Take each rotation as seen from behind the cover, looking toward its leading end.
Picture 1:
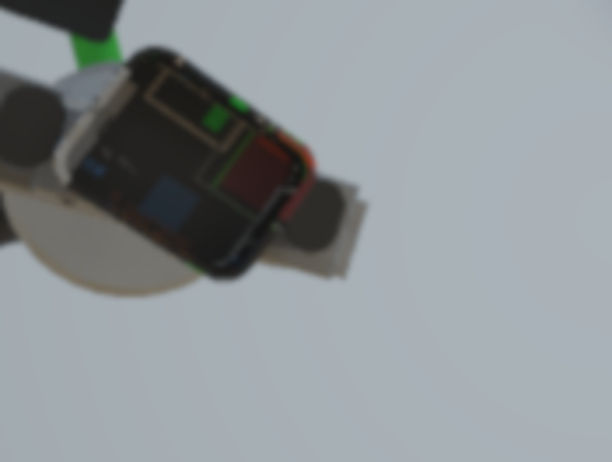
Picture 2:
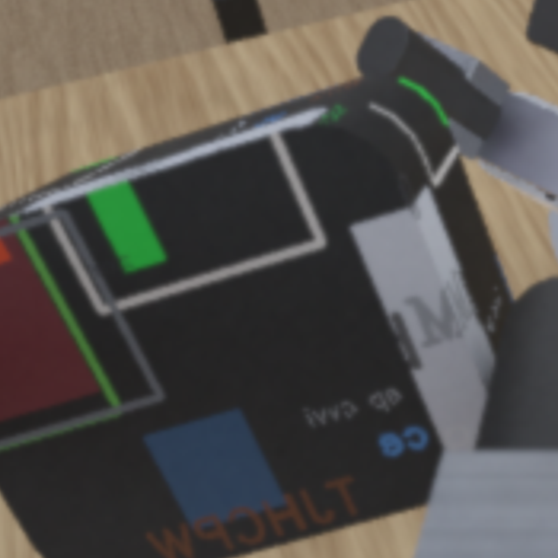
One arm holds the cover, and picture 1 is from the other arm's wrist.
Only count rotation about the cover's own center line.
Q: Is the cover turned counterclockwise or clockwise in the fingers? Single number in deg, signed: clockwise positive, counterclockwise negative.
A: -17
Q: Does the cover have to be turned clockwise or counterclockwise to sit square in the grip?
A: Clockwise
